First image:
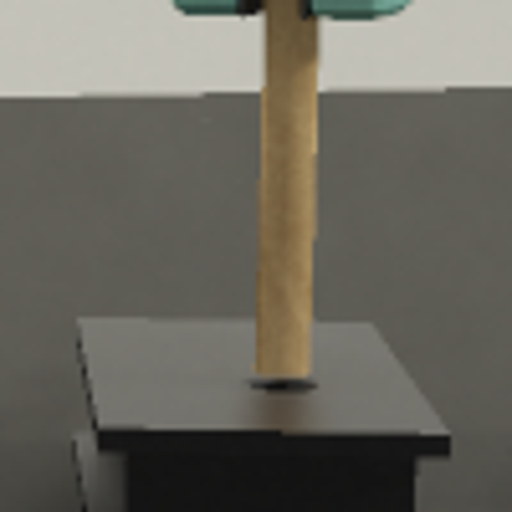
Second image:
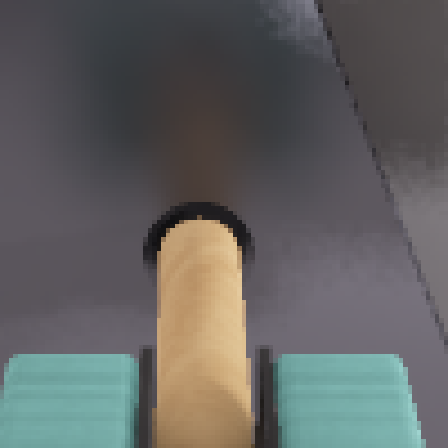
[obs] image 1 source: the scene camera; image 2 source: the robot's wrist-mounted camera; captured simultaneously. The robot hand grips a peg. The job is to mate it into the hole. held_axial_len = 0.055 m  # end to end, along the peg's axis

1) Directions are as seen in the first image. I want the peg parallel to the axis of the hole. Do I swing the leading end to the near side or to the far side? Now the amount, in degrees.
0°

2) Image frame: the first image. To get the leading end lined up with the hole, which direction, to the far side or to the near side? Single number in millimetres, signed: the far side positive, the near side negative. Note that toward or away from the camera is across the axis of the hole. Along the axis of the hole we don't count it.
-0.3
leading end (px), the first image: (281,372)
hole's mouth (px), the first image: (280,384)
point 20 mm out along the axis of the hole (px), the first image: (285,226)
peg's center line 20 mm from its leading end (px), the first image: (286,214)
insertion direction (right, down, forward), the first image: [0.00, 0.99, 0.15]
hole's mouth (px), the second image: (199,254)
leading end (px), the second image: (199,256)
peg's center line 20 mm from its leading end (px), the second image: (201,338)
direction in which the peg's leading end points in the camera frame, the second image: [0.00, -0.32, 0.95]
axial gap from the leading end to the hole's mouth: 1.5 mm
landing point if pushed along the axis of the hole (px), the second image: (199,251)
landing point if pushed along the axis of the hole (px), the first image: (281,384)
